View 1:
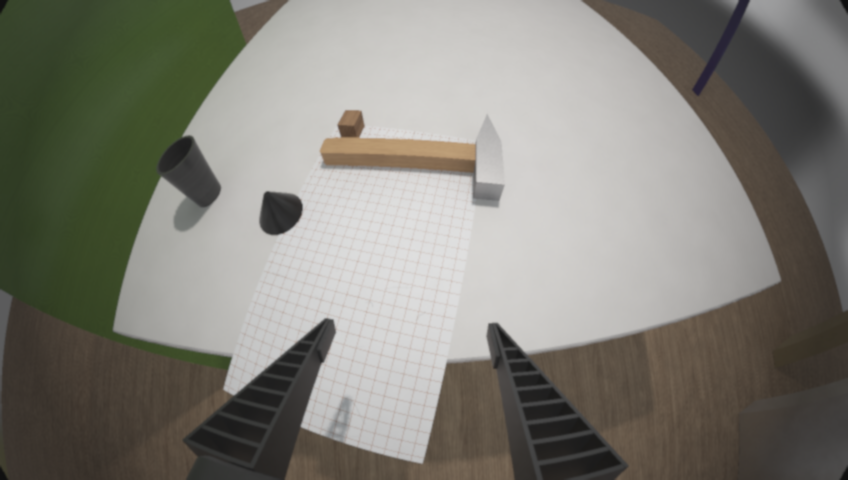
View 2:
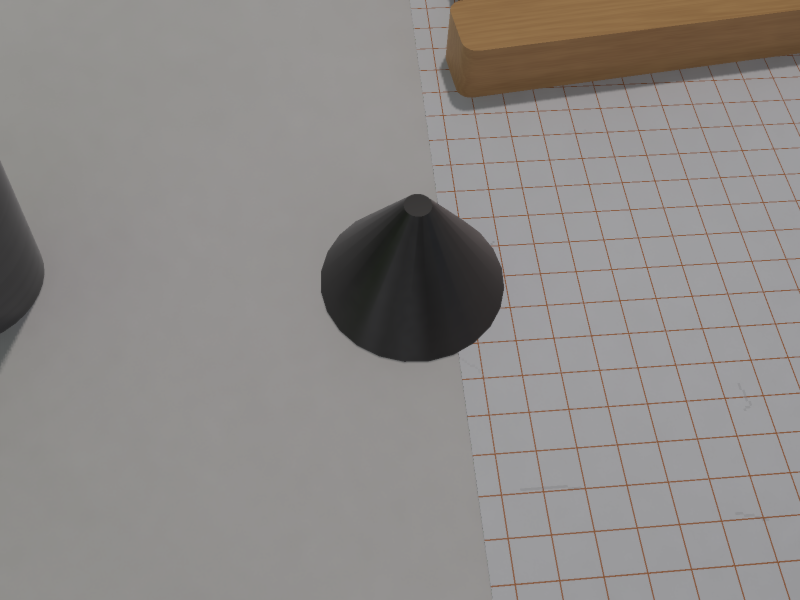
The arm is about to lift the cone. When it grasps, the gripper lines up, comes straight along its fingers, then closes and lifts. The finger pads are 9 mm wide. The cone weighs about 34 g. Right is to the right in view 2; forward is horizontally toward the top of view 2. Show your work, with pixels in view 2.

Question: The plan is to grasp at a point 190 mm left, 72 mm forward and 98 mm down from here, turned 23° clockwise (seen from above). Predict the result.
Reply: Open fingertips: [289, 298] and [564, 332]
Their height above the table: 8 mm
Way in: clear.
The fingers overlap it by 6 mm from their tips.
They meet a corner or a slope.
That's too steep for friction to hold.
Answer: It slips out as the fingers close.
